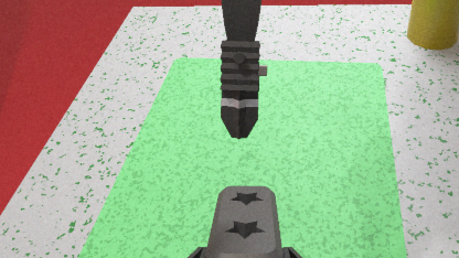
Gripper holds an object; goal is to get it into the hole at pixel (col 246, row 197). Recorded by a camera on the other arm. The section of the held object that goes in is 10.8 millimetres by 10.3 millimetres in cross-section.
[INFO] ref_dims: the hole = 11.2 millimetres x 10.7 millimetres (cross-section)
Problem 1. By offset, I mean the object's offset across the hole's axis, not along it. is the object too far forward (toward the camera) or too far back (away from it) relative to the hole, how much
too far forward, 8.3 mm
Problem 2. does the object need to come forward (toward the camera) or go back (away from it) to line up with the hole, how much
back, 8.3 mm
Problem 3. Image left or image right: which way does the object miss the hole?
Image left
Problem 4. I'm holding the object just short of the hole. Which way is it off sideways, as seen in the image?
Left.
